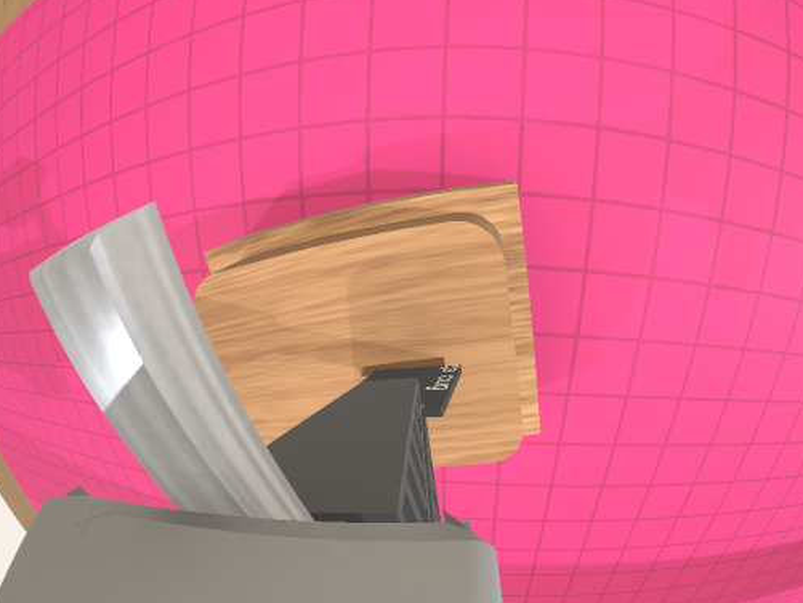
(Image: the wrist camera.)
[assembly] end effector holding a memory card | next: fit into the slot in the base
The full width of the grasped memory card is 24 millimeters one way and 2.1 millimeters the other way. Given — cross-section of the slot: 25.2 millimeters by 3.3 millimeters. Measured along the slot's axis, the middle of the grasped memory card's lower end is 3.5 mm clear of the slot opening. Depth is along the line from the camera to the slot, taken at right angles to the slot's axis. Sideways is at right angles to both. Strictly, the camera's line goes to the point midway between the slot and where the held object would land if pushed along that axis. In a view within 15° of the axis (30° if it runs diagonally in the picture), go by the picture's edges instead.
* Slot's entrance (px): (400, 367)
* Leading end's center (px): (417, 370)
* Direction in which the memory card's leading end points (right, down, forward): [0.08, -0.28, 0.96]
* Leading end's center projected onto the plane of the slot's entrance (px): (419, 364)
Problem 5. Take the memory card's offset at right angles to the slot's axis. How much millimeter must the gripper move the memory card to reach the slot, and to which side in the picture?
4.7 mm to the left
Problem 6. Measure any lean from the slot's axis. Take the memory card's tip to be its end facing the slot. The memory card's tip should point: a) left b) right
a
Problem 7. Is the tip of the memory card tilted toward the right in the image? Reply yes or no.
yes
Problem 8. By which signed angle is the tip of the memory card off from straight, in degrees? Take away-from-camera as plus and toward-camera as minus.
+10°
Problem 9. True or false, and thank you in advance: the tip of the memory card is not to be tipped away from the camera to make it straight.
True
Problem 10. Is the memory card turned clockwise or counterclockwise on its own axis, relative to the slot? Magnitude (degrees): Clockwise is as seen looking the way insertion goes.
3 degrees clockwise
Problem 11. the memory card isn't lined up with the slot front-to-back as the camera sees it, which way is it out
forward, toward the camera
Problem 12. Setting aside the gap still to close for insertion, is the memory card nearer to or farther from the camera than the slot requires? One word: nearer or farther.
nearer
